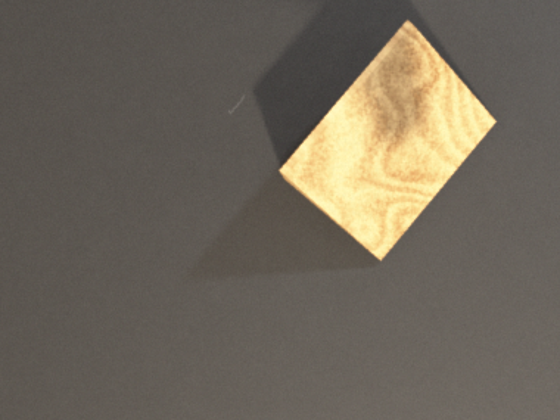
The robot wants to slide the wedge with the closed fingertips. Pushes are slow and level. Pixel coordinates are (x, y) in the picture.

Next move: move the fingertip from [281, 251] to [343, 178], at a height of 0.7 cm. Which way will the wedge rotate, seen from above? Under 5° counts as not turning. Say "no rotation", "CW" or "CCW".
no rotation
